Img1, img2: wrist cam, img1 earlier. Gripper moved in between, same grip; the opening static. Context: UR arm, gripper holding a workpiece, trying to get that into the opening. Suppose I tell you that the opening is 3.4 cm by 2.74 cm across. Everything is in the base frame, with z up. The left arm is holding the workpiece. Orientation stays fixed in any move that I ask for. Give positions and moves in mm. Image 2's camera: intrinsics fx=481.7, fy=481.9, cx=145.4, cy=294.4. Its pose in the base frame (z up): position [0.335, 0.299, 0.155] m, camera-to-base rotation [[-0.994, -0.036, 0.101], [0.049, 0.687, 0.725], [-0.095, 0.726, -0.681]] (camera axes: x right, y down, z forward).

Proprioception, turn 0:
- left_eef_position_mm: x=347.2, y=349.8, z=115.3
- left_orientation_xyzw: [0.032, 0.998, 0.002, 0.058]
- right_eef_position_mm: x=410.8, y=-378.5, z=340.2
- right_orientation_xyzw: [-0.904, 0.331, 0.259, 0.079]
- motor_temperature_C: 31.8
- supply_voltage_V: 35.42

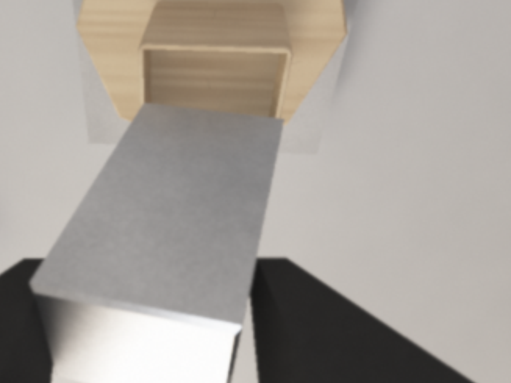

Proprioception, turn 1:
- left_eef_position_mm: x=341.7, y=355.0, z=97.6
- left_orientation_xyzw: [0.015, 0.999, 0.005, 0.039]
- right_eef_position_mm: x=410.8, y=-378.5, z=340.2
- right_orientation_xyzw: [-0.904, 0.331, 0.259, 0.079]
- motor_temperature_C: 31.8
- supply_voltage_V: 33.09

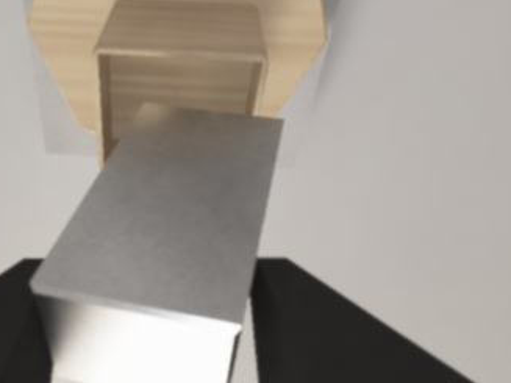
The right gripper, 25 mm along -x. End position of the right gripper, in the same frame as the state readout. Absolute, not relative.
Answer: x=385.8, y=-378.5, z=340.2
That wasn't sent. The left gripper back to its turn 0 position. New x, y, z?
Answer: x=347.2, y=349.8, z=115.3
